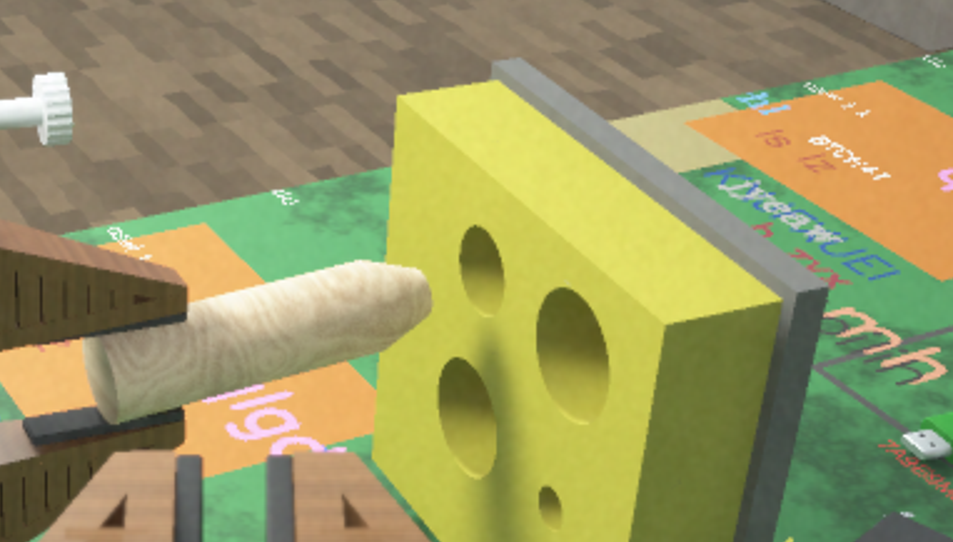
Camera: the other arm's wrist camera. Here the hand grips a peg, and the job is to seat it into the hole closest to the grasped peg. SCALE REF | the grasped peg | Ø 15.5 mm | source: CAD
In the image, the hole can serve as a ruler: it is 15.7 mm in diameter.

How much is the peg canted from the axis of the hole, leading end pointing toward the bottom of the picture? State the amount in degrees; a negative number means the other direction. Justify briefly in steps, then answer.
Leading end at [420, 293]
50 mm back along its center line: [141, 366]
If it were straight, that would be at [137, 347]
The difference has a component of 18.7 px toward the bottom of the picture
At about 6.36 px/mm, that's 18.7 / 6.36 = 2.9 mm
Its back end leans asin(2.9 / 50) = 3° that way, so its leading end points toward the top of the picture
Final answer: -3
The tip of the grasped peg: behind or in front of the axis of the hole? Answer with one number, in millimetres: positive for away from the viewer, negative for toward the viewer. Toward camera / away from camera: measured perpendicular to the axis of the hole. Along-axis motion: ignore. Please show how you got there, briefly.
Leading end at [420, 293], hole at [481, 271]
Gap along the axis ≈ 12.8 mm
Pushed straight in, it lands at [487, 280]
Its miss has a component of 4.6 px toward the viewer
Scale that way ≈ 2.74 px/mm
Offset = 4.6 / 2.74 = 1.7 mm
Final answer: -1.7
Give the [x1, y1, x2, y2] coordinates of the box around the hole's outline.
[459, 225, 504, 317]
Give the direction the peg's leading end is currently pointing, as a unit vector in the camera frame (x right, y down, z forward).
[0.91, -0.26, 0.32]
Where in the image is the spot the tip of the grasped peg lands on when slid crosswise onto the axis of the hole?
[414, 284]
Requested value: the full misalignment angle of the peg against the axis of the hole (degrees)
3
